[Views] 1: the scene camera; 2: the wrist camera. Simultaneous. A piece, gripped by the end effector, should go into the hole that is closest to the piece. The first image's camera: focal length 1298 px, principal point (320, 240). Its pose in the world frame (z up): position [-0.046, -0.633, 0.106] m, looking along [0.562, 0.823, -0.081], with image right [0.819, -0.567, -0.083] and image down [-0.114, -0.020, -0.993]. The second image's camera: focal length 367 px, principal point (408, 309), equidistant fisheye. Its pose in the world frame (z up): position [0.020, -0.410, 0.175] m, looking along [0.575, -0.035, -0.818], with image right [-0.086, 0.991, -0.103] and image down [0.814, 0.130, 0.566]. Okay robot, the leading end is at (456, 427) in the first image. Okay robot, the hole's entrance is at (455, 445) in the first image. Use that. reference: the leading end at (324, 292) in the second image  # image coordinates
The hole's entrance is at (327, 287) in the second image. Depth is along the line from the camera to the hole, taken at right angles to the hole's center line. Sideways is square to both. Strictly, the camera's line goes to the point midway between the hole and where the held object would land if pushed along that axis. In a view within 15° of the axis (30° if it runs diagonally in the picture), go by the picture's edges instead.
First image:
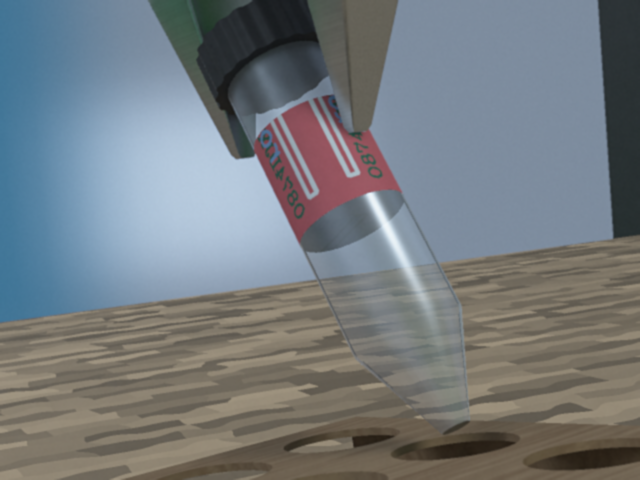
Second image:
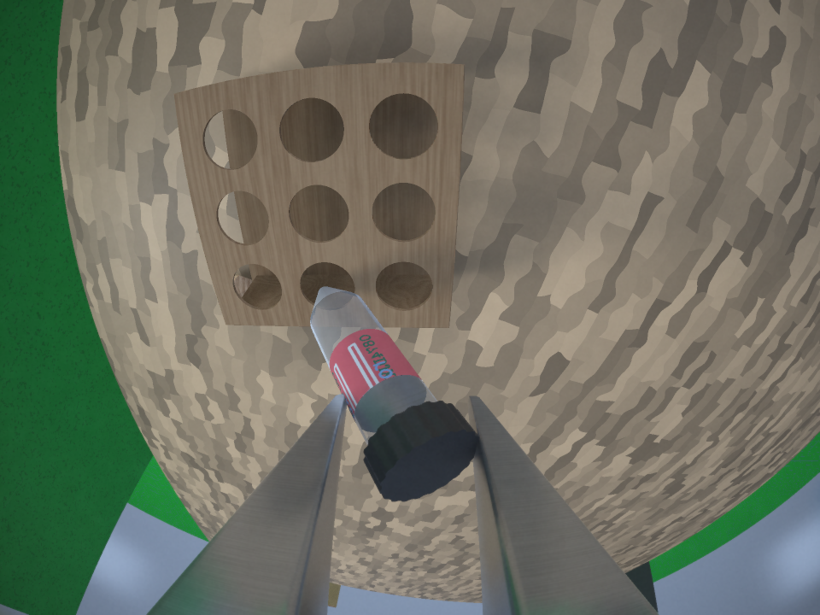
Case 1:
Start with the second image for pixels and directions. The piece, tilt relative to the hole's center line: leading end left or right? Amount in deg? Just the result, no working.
Left, 24 degrees
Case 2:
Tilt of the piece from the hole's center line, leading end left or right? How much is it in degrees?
Left, 24 degrees
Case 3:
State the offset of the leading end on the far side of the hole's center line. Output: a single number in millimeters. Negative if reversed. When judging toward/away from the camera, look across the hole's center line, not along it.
0.7
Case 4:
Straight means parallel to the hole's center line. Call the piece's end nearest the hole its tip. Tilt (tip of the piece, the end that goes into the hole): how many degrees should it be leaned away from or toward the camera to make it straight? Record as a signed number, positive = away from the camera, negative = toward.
-12°
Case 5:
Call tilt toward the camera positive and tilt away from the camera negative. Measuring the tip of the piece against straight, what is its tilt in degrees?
-12°
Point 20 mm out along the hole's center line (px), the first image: (439, 338)
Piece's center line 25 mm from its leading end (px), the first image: (397, 310)
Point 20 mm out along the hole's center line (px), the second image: (317, 314)
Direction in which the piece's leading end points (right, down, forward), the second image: [-0.45, -0.51, 0.74]
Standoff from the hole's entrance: 3.3 mm
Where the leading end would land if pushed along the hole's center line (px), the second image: (326, 288)
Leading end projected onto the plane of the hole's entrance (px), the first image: (458, 445)
